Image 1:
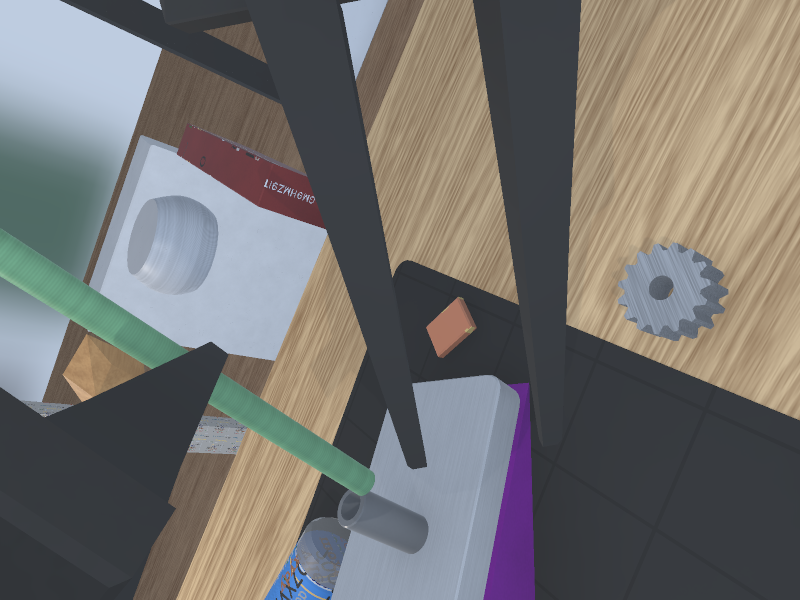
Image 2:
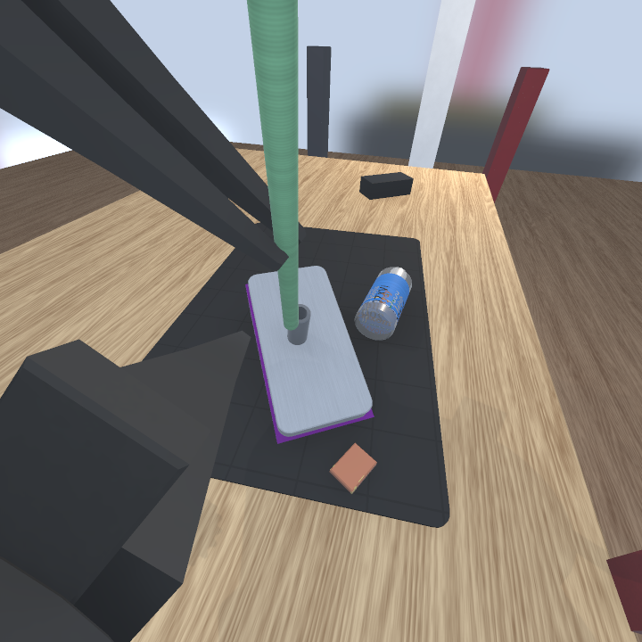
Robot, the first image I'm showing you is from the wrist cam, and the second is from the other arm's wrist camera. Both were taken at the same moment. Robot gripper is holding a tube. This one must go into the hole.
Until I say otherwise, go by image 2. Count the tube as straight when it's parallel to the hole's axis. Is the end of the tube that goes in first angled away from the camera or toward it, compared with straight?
away
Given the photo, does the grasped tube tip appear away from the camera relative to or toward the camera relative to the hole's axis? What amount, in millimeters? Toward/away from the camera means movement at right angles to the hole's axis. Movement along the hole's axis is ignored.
toward, 8.2 mm
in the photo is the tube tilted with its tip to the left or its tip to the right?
right
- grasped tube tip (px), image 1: (365, 482)
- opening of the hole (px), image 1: (350, 506)
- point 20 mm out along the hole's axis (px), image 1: (299, 483)
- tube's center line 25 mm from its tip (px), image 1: (306, 445)
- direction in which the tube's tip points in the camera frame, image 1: [0.63, 0.58, 0.53]
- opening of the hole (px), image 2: (299, 313)
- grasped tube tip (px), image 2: (291, 323)
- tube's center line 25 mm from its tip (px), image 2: (289, 301)
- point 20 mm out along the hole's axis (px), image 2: (301, 292)
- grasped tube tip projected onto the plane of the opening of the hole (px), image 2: (290, 325)
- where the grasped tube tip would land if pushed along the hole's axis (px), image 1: (370, 485)
